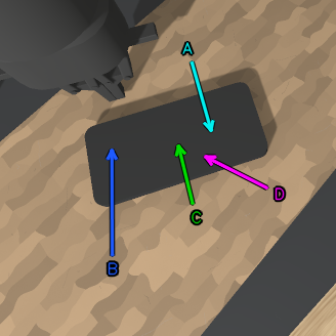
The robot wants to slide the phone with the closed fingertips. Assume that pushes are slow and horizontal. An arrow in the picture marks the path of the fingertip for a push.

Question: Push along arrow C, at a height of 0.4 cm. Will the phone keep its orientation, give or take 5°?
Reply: Yes
